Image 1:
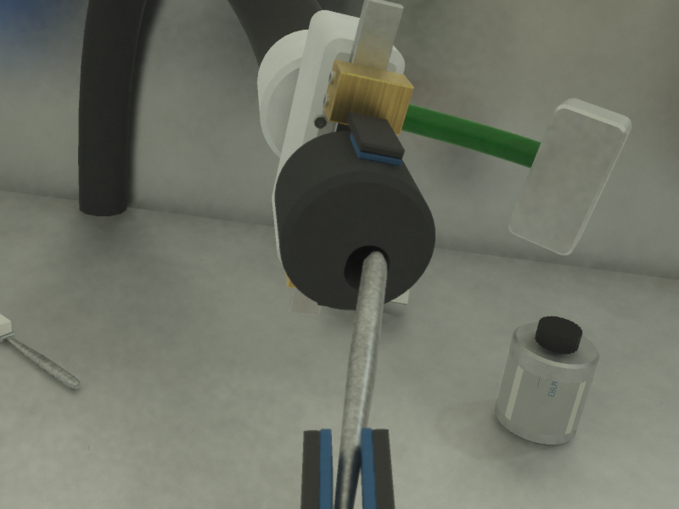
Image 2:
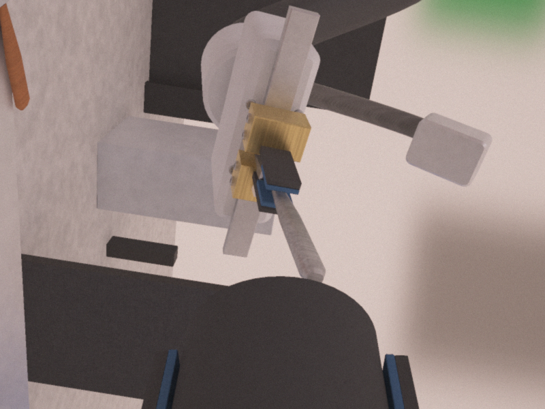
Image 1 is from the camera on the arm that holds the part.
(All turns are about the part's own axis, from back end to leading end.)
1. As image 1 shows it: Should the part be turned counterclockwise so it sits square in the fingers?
no

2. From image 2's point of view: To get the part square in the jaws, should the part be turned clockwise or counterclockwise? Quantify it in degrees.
5 deg counterclockwise

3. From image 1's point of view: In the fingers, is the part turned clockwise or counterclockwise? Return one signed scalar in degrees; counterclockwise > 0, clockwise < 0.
5

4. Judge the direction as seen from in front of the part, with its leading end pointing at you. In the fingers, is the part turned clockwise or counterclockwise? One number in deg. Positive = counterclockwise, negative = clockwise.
-5

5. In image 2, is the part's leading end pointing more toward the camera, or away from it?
toward
